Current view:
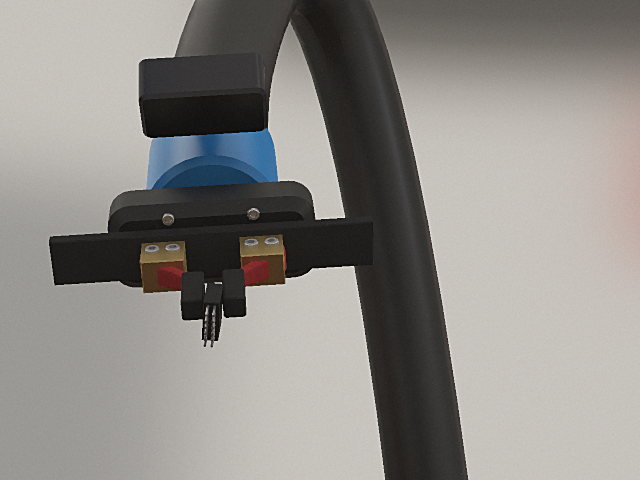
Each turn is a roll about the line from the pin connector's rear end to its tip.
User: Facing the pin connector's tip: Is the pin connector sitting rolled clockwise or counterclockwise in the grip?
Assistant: clockwise
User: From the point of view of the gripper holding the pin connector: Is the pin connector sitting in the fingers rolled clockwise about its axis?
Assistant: no
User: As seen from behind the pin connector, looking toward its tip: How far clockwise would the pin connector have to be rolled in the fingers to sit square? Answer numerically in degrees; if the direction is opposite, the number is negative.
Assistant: 6
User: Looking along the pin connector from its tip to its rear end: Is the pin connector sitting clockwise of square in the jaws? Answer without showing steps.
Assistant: yes
